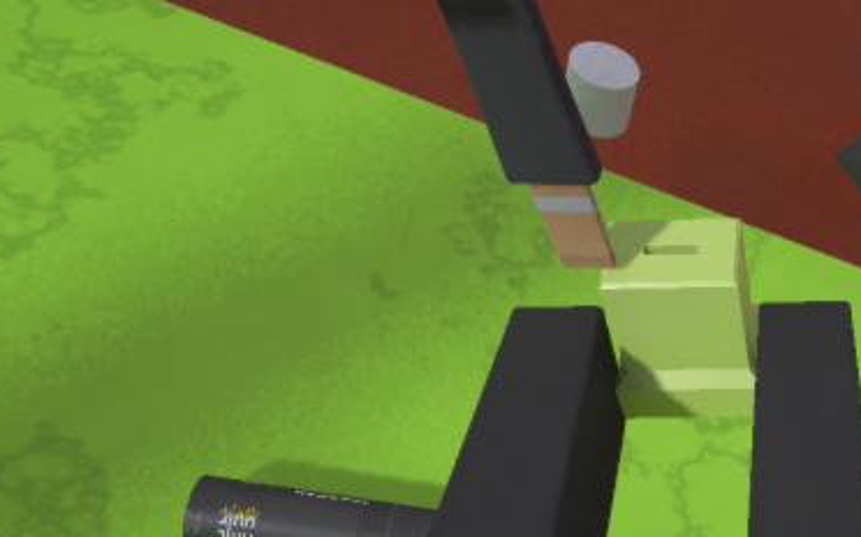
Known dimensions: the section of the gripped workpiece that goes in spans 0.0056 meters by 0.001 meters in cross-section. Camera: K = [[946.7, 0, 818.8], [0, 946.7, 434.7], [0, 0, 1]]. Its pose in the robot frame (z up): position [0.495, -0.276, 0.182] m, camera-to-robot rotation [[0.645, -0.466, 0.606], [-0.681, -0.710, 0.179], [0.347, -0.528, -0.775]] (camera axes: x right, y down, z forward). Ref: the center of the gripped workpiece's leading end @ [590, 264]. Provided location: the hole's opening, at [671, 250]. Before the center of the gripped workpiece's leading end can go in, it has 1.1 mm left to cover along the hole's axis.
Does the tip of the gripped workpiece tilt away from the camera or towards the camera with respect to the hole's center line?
away
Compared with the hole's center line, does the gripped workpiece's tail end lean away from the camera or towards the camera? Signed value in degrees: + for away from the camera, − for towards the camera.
-5
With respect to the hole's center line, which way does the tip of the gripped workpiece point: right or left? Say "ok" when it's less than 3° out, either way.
ok
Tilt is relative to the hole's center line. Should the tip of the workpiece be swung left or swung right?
It should be swung left.
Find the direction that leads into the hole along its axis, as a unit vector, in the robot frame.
[0.29, -0.23, -0.93]
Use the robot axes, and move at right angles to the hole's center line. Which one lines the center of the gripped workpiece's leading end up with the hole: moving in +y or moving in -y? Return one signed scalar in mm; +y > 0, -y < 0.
-3
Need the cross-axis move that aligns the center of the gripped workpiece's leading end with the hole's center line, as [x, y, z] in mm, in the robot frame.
[7.0, -3.3, 3.0]
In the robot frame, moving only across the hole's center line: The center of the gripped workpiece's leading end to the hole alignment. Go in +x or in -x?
+x
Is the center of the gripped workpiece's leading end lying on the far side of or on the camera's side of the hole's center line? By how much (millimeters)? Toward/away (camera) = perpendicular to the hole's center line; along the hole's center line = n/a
0 mm
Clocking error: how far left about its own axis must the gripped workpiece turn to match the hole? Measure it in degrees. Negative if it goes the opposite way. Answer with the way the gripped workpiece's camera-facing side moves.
-3
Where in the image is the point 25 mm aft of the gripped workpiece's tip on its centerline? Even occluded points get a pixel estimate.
[513, 68]
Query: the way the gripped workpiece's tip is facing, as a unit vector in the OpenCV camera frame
[0.02, 0.44, 0.90]
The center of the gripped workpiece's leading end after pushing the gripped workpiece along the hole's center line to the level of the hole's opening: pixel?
[592, 272]
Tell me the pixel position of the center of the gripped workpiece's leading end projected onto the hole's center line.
[669, 242]
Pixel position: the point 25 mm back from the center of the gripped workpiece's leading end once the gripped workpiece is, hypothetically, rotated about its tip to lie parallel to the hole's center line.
[517, 47]
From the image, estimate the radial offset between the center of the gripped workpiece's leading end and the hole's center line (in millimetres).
8 mm
